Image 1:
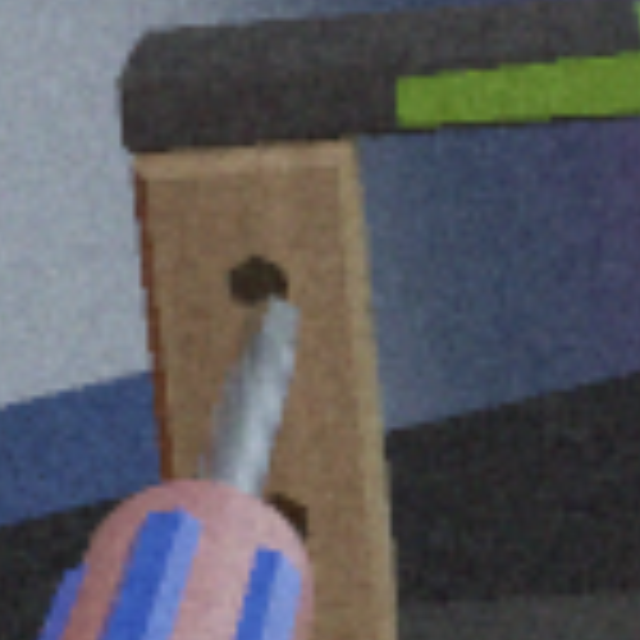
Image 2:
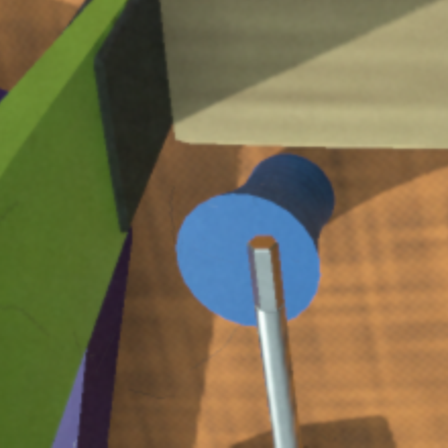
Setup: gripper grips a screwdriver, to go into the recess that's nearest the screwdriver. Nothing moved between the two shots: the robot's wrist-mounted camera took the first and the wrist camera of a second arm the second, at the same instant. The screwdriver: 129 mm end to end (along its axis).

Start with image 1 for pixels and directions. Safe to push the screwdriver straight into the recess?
No. Swing the screwdriver's rear end 2° to the right, pivoting on its tip. Twist it 5° anticlockwise, as seen from its rear end. Move the screwdriver 1.7 mm to the left and 1.7 mm toward the bottom of the picture. Then push it straight in.
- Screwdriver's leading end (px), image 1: (272, 323)
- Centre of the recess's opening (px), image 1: (256, 287)
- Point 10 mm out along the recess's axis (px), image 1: (251, 323)
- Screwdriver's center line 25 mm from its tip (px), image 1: (242, 430)
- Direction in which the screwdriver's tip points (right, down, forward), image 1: [0.05, -0.32, 0.95]
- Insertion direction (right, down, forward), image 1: [0.01, -0.32, 0.95]
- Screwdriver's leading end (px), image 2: (262, 242)
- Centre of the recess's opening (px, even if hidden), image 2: (266, 118)
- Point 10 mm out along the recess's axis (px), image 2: (272, 188)
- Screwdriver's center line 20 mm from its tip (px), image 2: (276, 358)
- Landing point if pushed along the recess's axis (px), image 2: (251, 125)
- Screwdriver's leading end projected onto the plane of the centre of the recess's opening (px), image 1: (280, 264)
